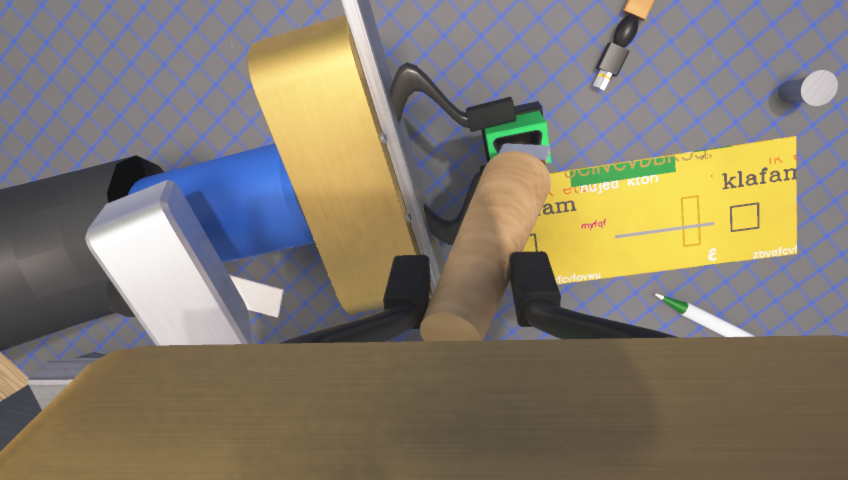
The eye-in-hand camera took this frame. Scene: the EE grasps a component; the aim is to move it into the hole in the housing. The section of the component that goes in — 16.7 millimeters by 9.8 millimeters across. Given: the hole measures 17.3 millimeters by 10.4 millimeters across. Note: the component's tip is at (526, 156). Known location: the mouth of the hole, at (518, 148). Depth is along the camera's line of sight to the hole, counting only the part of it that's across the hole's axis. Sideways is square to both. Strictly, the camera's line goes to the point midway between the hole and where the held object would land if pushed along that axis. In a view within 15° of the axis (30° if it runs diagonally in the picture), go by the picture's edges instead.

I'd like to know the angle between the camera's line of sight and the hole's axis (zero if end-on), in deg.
17°
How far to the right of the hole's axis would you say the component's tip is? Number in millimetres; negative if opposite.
1.4
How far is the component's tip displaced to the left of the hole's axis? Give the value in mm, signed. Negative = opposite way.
-1.4
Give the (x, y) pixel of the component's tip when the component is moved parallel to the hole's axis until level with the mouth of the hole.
(520, 142)
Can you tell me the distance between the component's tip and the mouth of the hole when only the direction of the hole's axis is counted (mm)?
18.6 mm
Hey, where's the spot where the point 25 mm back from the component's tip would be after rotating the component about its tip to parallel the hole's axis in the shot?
(535, 180)
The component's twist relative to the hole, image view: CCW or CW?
CW
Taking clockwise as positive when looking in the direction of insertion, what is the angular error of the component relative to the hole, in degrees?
9°
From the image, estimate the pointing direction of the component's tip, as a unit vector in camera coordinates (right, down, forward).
[0.32, -0.53, 0.79]
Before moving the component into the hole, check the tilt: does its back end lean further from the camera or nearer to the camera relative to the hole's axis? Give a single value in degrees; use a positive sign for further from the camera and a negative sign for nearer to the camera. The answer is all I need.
1
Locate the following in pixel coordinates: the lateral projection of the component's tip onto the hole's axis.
(524, 163)
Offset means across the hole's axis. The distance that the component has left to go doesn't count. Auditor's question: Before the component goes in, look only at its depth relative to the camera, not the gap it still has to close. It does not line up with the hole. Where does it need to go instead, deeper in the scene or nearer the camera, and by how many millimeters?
Deeper in the scene, 1.9 mm
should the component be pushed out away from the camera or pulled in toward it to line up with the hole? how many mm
pushed out away from the camera, 1.9 mm
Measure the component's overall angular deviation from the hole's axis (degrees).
17°
